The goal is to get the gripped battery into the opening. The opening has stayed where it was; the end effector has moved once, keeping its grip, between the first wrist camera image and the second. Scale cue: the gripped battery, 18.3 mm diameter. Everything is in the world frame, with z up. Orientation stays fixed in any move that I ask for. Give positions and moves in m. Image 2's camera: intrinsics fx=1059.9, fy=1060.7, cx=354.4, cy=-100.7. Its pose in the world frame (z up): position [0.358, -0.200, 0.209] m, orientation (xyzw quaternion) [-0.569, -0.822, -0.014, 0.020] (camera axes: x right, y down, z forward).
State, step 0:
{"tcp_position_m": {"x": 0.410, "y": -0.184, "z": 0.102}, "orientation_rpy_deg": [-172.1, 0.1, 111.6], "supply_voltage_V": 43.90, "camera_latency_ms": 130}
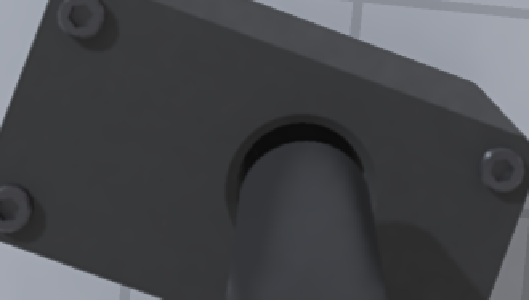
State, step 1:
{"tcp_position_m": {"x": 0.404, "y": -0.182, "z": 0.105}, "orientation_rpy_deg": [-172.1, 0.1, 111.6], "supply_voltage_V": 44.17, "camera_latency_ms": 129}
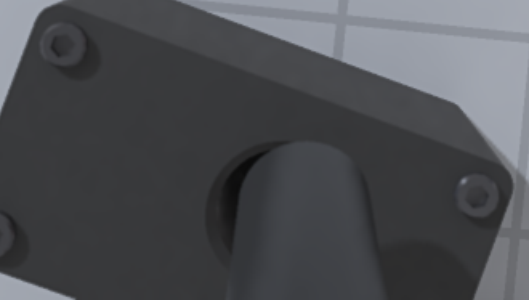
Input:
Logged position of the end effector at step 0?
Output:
{"x": 0.410, "y": -0.184, "z": 0.102}

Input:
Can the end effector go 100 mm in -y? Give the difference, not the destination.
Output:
{"x": 0.000, "y": -0.100, "z": 0.000}
